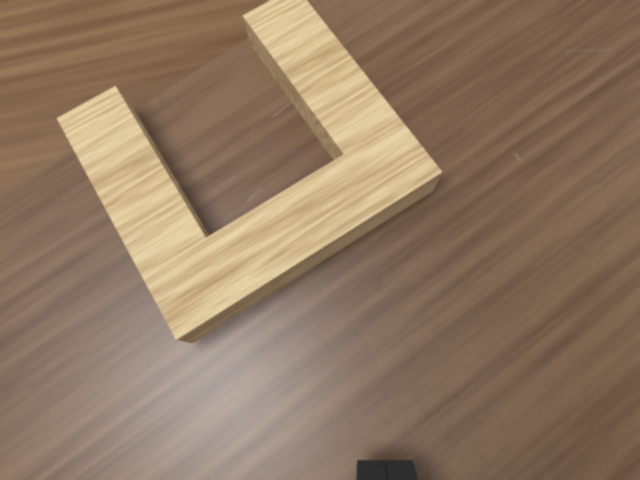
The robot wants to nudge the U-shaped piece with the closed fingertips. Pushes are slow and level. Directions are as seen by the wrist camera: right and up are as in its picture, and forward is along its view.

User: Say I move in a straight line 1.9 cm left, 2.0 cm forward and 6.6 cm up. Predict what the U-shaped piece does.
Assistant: It slides, and turns counterclockwise by about 5° (seen from above).

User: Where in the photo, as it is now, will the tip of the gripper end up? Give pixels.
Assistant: (309, 209)

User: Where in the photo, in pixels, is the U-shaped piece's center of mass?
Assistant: (257, 171)

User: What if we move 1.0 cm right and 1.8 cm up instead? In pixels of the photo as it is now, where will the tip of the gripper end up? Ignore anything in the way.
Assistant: (424, 398)
